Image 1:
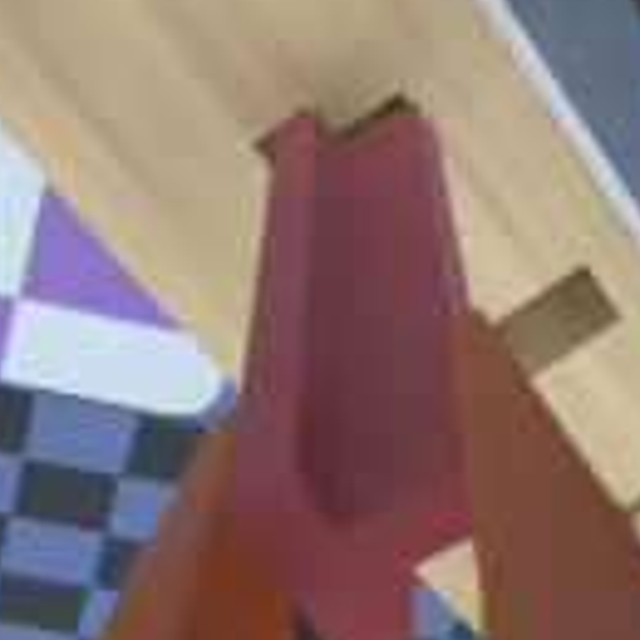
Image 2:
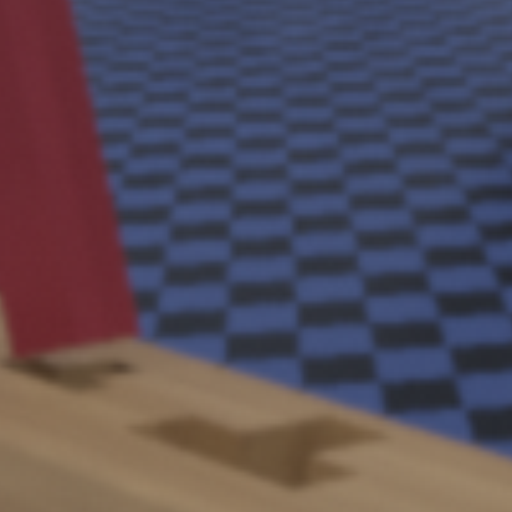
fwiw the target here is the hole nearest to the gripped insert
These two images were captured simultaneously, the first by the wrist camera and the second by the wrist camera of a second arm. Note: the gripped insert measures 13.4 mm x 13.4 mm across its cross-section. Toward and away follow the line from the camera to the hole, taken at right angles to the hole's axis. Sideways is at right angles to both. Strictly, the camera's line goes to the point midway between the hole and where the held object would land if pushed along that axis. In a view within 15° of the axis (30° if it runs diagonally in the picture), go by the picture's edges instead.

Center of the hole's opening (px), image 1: (353, 153)
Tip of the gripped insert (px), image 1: (369, 151)
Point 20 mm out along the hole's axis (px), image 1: (404, 264)
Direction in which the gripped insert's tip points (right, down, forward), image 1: [-0.03, -0.17, 0.98]
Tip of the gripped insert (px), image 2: (88, 345)
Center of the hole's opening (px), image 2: (82, 371)
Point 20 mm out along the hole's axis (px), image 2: (91, 211)
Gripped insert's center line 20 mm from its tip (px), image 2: (54, 187)
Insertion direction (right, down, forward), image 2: [-0.13, 0.95, 0.27]
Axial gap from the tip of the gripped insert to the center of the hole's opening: 2.8 mm
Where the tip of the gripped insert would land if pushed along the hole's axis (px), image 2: (87, 367)
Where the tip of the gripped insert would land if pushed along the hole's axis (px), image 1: (362, 136)

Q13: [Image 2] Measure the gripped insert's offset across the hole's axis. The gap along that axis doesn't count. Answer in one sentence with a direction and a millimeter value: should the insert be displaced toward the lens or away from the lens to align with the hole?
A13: It should be displaced 2.0 mm toward the lens.

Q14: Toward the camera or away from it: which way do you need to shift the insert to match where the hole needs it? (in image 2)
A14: Toward

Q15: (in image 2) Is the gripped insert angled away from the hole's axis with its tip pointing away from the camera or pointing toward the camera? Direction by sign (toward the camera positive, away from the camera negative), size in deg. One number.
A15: +13

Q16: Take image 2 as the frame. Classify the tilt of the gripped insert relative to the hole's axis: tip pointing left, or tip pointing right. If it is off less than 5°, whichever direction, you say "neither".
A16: Right

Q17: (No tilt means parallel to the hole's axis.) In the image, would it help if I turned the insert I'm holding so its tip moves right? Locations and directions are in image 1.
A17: No
